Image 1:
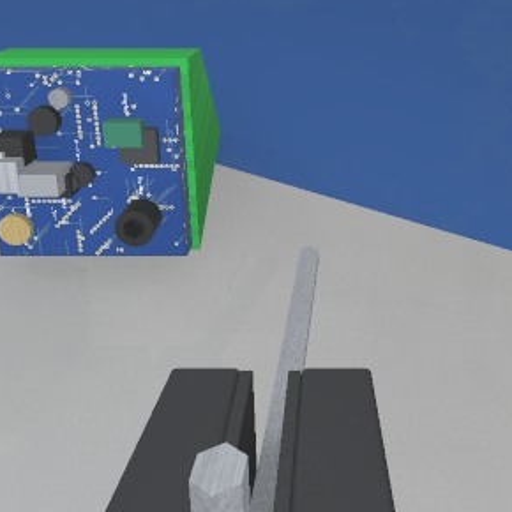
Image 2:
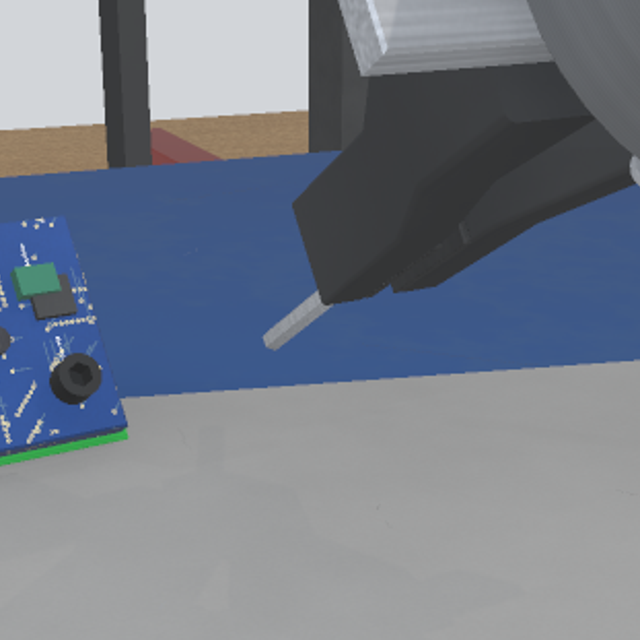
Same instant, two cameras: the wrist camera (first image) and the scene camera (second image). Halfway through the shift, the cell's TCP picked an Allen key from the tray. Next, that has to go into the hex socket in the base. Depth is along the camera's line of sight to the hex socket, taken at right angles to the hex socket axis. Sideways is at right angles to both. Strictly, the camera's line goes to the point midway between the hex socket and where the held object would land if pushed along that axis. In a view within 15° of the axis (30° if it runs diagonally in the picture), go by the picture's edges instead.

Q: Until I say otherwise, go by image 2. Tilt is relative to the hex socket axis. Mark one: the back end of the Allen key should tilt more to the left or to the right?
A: right
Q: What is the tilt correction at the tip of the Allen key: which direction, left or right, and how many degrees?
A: Left, 2°
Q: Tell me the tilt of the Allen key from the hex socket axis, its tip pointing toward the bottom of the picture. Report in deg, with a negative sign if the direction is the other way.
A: -1
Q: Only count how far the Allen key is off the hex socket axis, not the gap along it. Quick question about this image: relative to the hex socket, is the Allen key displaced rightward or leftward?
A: It's displaced rightward.
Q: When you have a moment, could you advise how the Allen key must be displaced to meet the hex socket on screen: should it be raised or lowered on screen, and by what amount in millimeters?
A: Lowered, 11.3 mm
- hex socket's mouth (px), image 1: [134, 229]
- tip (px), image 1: [309, 254]
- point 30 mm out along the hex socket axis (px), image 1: [74, 313]
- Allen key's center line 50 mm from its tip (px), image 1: [275, 461]
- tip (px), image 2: [272, 340]
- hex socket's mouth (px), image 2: [80, 374]
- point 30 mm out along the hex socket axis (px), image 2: [130, 326]
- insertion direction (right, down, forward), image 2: [-0.47, 0.19, 0.86]
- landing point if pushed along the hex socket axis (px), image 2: [257, 351]
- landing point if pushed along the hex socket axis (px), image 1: [311, 237]
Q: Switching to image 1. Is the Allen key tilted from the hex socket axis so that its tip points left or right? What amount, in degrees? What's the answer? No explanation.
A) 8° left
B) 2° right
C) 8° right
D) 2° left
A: B
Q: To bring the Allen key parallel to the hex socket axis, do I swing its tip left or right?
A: left
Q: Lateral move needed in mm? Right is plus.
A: -37.8 mm
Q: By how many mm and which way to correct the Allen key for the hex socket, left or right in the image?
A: 37.8 mm left
